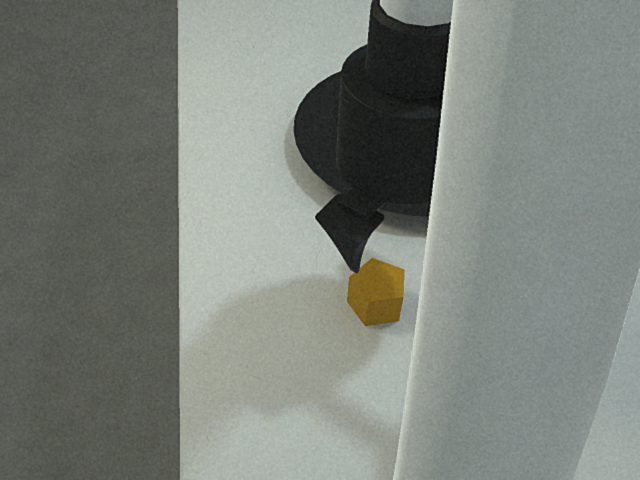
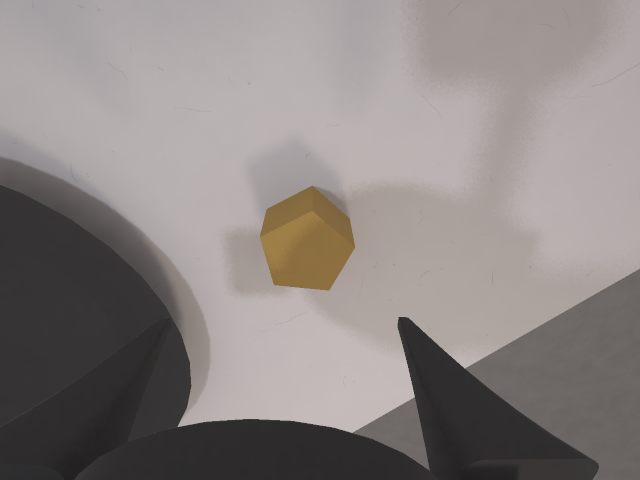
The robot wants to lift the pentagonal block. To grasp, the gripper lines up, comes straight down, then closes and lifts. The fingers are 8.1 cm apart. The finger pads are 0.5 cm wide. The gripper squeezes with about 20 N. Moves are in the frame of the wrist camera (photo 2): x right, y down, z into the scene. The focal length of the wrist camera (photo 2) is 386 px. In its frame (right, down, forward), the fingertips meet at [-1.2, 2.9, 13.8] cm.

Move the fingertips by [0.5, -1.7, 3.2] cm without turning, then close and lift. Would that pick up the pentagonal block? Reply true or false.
false

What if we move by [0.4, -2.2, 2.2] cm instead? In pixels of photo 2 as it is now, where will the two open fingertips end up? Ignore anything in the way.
[201, 258] and [397, 258]

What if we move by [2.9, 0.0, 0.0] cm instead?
[252, 322] and [478, 321]
